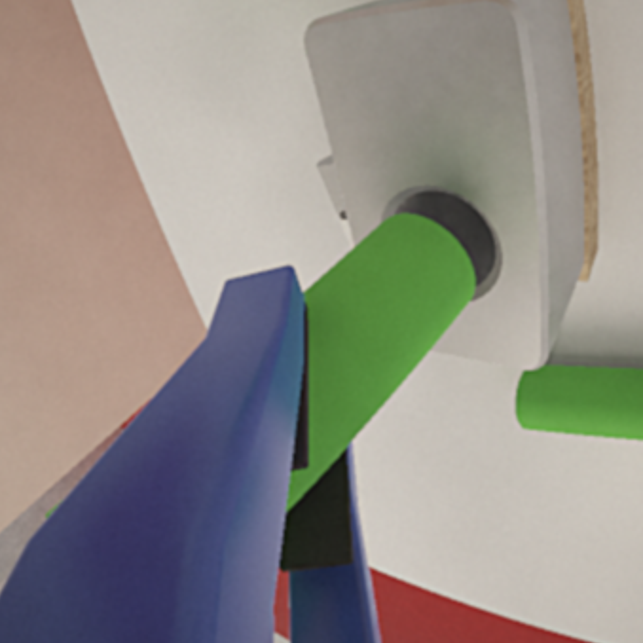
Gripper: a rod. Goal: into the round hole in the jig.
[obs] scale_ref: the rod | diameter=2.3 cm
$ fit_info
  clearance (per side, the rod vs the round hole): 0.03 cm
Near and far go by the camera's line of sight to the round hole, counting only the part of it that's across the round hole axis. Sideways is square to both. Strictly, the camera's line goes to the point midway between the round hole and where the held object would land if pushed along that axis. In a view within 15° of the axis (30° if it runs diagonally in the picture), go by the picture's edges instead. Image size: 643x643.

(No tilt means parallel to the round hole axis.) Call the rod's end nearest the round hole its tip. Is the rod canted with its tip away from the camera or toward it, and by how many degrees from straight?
Tip toward the camera, 7°
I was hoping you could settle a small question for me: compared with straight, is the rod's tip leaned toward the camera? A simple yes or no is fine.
Yes
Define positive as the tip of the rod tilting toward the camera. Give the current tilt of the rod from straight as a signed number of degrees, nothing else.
7
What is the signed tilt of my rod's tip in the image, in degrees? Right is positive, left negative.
3°
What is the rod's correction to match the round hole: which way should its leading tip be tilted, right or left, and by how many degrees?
Left, 3 degrees
